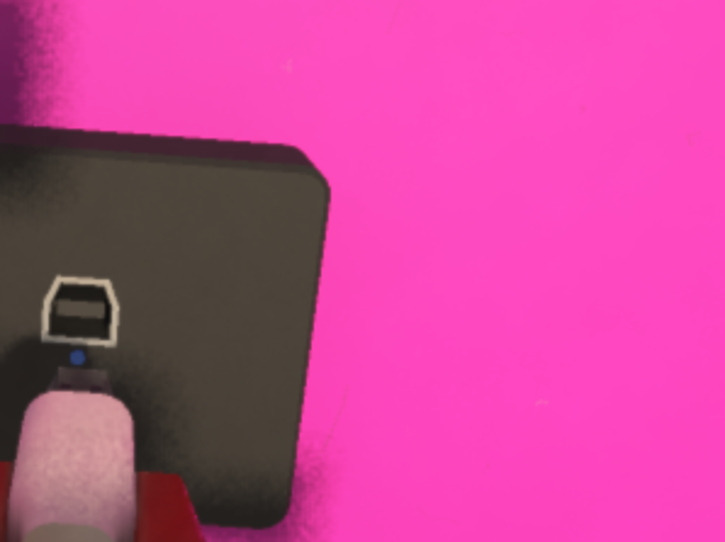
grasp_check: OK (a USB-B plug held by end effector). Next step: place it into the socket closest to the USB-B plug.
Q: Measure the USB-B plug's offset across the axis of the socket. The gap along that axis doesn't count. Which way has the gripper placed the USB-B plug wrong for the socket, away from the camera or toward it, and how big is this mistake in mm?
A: Away from the camera, 4.6 mm.

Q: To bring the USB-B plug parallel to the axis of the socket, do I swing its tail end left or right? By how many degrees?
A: 0°

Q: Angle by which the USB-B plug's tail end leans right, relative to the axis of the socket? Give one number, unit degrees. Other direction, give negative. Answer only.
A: 0
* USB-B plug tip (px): (80, 395)
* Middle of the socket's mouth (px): (80, 311)
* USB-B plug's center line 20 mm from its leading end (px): (74, 479)
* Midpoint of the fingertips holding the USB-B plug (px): (73, 493)
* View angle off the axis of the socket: 21°

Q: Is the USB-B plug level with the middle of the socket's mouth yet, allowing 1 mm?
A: No
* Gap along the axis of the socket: 16.7 mm
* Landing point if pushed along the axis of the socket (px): (84, 343)
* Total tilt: 0°
